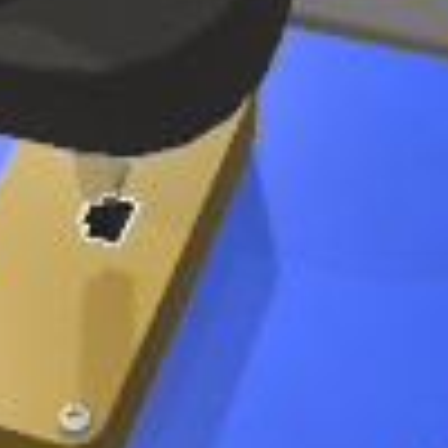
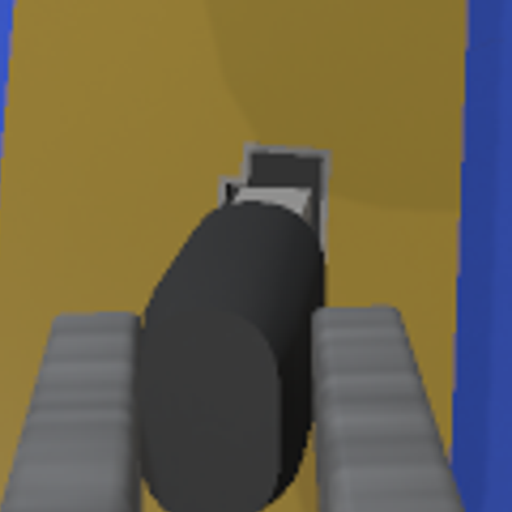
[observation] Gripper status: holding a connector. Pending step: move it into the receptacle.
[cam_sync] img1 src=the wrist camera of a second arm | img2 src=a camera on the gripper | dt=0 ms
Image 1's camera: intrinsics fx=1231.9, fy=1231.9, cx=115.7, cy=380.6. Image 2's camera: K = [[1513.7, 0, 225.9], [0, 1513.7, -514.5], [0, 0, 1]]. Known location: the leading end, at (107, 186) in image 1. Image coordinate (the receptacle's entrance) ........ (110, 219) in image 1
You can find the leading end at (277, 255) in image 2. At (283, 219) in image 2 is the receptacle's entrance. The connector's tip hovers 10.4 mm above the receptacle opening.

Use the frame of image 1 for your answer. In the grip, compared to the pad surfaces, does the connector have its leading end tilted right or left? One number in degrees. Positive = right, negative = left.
+9.0
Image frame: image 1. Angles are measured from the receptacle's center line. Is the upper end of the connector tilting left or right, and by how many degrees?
Left, 4.8 degrees
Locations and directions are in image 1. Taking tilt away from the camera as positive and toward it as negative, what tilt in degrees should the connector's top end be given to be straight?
-4.7°
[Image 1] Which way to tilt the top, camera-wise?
Toward the camera.
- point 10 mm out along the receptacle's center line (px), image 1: (109, 187)
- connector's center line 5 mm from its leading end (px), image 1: (104, 168)
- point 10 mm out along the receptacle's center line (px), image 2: (281, 252)
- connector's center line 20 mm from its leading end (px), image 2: (248, 324)
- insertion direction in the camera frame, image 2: [0.05, 0.17, 0.98]
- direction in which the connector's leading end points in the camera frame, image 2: [0.15, 0.21, 0.96]
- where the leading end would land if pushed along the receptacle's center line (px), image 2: (279, 220)
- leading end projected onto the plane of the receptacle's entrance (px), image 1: (109, 219)
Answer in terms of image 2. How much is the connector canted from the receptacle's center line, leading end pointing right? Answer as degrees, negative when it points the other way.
+6.2
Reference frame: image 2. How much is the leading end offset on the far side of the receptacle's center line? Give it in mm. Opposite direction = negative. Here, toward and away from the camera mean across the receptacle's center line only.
+0.1
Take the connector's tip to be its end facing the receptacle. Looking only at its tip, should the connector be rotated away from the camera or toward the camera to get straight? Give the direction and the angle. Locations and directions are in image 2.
Toward the camera, 2.7°
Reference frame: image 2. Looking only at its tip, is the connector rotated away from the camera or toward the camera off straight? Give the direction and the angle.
Away from the camera, 2.7°
